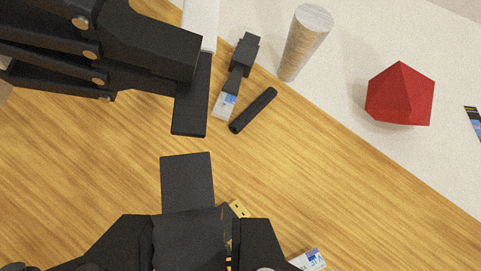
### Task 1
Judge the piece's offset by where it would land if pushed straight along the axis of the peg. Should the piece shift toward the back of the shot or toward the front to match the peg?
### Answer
Toward the back
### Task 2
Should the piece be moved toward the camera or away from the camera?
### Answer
away from the camera
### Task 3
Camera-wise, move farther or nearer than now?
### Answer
Farther
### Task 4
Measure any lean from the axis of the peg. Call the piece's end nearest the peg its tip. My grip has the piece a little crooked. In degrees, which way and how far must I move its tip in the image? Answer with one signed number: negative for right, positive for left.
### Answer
-10°
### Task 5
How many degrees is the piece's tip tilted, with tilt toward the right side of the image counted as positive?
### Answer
-10°
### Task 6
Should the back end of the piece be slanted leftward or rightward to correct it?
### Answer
It should be slanted leftward.
